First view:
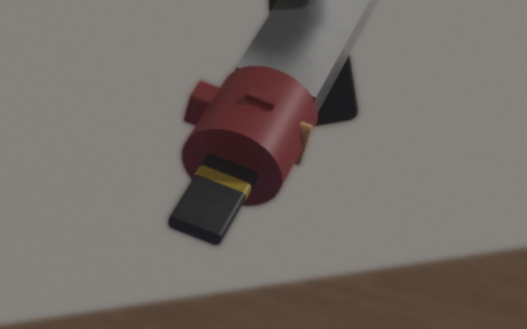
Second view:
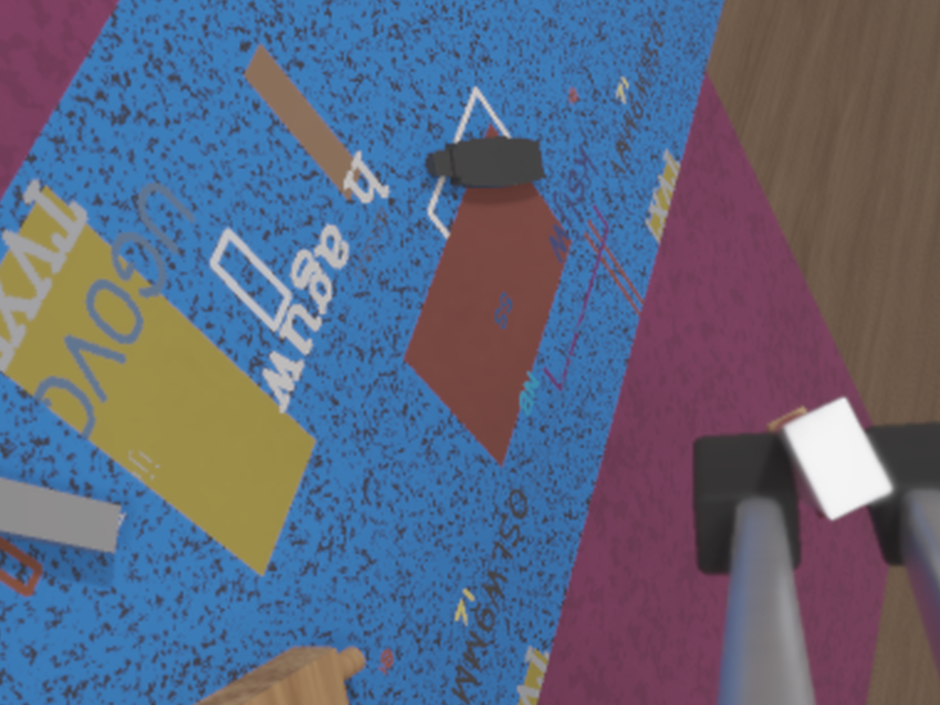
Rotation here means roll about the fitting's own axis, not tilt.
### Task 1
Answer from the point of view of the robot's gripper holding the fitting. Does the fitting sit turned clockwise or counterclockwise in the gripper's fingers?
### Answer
counterclockwise
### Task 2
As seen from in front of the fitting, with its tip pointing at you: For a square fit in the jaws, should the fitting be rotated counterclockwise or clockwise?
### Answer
counterclockwise
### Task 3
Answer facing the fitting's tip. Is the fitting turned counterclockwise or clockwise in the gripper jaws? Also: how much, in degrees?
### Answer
clockwise, 23 degrees
